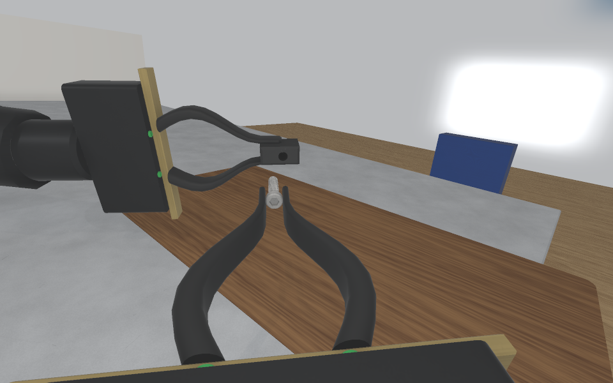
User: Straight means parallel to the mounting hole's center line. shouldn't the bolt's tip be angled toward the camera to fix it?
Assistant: yes

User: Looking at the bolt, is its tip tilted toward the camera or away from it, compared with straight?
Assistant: away

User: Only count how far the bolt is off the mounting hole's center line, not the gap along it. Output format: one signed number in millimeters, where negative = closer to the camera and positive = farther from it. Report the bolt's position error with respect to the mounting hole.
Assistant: -4.4

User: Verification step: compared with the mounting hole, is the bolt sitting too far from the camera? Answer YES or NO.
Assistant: NO

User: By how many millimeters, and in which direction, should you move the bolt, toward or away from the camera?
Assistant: 4.4 mm away from the camera

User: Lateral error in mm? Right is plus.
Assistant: -8.3 mm

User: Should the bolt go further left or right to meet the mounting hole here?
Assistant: right

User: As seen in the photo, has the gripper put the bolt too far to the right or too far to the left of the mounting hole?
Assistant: It has put it too far to the left.
